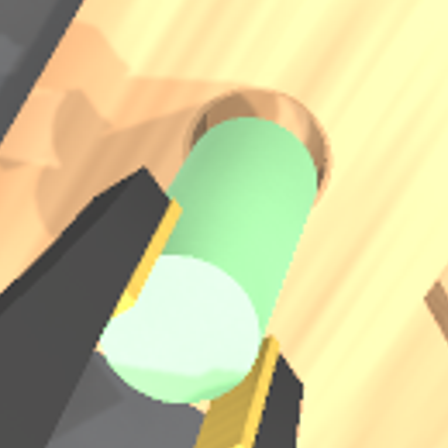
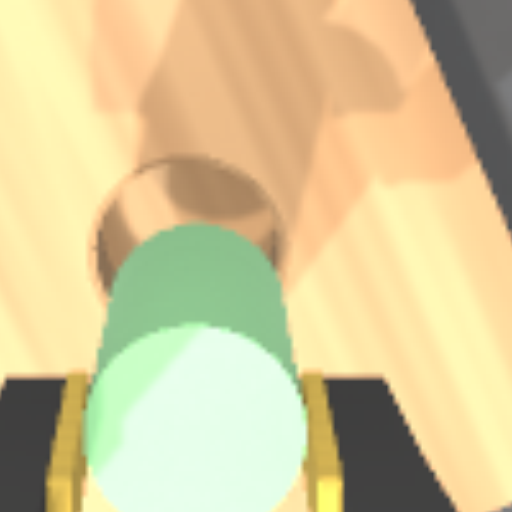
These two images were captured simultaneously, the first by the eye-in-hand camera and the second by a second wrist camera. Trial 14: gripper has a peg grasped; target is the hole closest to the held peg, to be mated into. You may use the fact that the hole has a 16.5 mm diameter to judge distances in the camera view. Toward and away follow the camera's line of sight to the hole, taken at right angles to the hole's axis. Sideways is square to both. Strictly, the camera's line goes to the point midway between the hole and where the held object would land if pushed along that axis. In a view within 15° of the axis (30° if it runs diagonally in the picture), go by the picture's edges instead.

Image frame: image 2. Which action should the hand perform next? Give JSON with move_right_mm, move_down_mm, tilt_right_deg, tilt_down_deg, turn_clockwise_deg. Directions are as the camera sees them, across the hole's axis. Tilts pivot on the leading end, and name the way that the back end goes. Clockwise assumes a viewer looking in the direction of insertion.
{"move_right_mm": -0.8, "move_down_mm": -2.0, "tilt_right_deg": 0, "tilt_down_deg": 2, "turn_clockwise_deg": 0}

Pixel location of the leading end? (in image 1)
(251, 179)

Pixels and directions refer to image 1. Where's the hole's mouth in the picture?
(256, 159)

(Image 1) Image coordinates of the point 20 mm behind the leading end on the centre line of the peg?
(216, 251)

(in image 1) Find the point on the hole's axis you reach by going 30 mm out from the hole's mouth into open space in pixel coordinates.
(213, 256)

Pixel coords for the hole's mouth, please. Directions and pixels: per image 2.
(187, 255)

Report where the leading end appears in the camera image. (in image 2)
(197, 310)

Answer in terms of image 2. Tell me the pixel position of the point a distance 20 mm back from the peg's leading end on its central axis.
(195, 369)

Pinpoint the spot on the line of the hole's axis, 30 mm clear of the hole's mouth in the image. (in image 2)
(185, 346)

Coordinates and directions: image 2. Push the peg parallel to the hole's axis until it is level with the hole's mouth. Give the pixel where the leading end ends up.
(197, 277)

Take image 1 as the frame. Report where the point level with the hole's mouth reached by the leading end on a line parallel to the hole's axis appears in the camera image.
(266, 145)
